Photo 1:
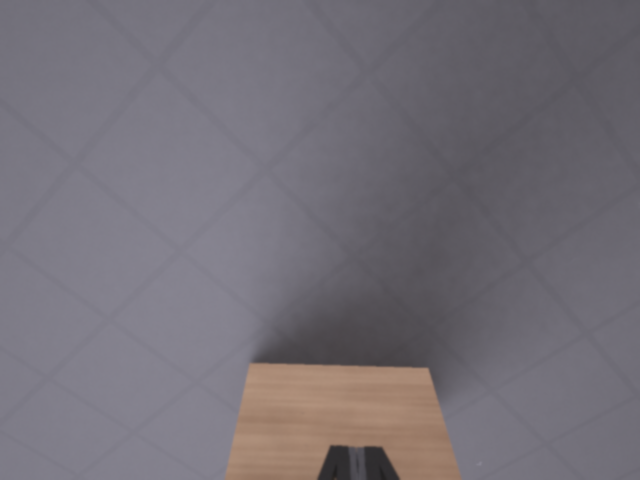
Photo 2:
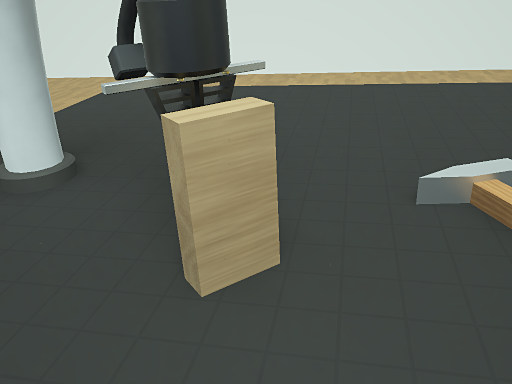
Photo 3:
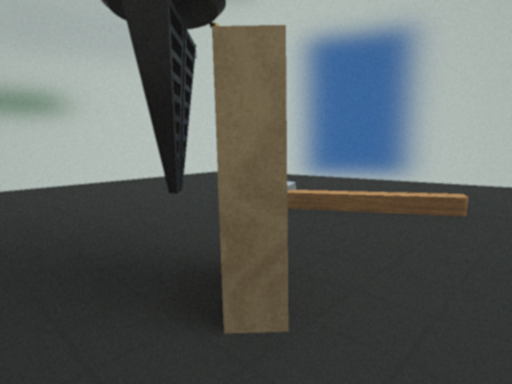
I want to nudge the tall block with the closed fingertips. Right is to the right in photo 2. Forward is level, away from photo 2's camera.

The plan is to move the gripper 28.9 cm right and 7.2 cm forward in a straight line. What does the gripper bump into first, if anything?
The tall block
